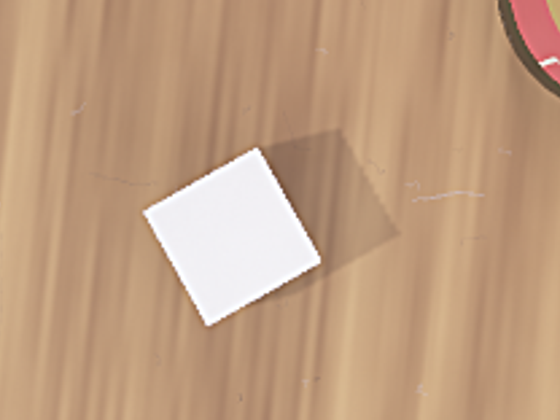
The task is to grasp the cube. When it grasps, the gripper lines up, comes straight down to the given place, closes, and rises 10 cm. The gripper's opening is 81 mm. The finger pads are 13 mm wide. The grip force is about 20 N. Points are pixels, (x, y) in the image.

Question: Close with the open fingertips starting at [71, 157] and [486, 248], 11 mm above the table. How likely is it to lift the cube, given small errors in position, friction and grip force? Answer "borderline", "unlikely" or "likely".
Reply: borderline
